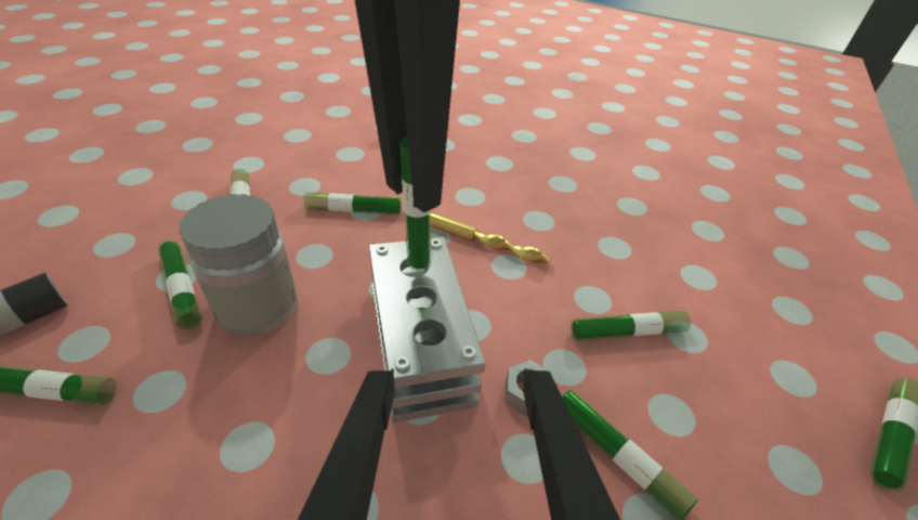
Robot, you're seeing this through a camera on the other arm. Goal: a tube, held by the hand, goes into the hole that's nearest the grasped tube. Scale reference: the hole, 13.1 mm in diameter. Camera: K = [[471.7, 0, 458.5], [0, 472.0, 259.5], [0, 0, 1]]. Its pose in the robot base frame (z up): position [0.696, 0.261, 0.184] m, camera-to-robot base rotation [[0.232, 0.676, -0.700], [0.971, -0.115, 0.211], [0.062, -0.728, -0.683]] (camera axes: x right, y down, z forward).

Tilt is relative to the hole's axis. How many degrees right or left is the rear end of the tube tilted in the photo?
2° left.

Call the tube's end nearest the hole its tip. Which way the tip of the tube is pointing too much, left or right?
It points too much to the right.

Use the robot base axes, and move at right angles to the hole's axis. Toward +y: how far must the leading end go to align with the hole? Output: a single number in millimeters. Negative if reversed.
-1.4

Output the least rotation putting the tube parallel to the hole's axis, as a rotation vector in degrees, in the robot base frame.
[-1, 3, 0]

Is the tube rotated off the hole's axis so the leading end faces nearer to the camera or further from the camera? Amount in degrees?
3° nearer

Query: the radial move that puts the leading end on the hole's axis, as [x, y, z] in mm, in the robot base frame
[-5.6, -1.4, 0.0]

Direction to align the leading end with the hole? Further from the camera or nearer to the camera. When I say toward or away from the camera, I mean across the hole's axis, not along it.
further

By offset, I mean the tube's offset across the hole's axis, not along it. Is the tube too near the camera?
Yes

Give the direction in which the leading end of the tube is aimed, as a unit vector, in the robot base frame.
[0.05, 0.03, -1.00]
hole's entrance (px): [414, 266]
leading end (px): [419, 264]
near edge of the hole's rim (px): [414, 276]
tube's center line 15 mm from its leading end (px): [418, 237]
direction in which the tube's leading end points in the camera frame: [-0.03, 0.76, 0.65]
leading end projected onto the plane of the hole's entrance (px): [419, 274]
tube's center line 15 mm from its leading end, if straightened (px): [419, 238]
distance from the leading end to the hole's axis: 5.7 mm
